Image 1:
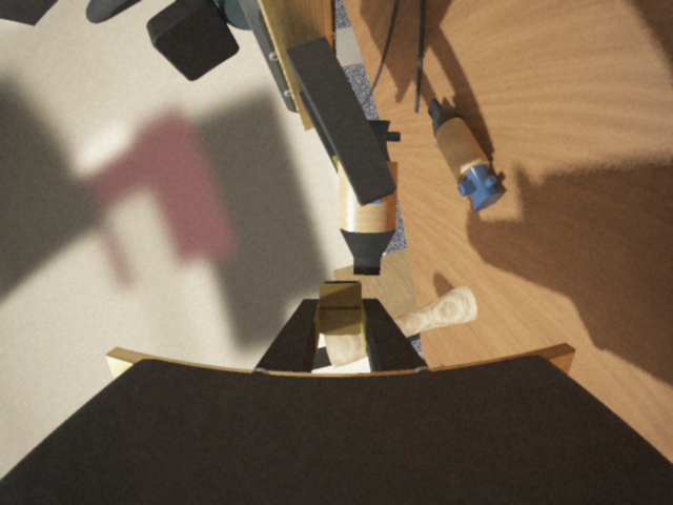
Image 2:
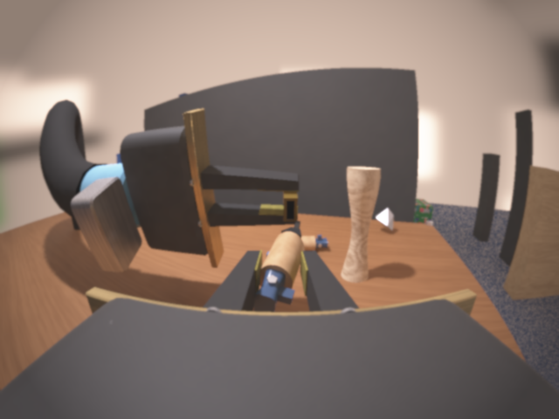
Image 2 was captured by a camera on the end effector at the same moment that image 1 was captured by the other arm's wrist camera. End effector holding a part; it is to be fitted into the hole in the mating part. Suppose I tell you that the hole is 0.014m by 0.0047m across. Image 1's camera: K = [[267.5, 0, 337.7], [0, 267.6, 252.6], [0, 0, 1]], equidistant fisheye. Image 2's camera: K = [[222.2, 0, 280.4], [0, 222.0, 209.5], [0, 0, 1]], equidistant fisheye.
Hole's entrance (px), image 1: (340, 282)
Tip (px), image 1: (366, 274)
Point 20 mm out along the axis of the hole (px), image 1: (339, 236)
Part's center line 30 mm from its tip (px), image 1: (368, 209)
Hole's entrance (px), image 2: (290, 210)
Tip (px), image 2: (297, 227)
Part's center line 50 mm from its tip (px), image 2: (275, 281)
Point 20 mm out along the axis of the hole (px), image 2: (291, 227)
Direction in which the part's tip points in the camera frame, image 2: [0.28, -0.48, 0.83]
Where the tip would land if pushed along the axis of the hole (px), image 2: (297, 225)
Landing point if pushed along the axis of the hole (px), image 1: (366, 279)
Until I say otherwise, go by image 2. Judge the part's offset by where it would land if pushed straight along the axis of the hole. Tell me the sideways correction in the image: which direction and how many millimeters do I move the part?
Left, 3.8 mm
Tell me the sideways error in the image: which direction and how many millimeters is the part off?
Right, 3.8 mm
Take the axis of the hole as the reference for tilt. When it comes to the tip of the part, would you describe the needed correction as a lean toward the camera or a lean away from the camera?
Toward
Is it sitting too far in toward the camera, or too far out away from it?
Too far out away from it
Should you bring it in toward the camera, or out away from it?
In toward the camera
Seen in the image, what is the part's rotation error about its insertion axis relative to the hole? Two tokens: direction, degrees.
clockwise 5
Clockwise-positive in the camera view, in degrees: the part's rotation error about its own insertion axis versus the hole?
5°
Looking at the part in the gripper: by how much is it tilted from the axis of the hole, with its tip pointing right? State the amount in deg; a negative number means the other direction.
+16
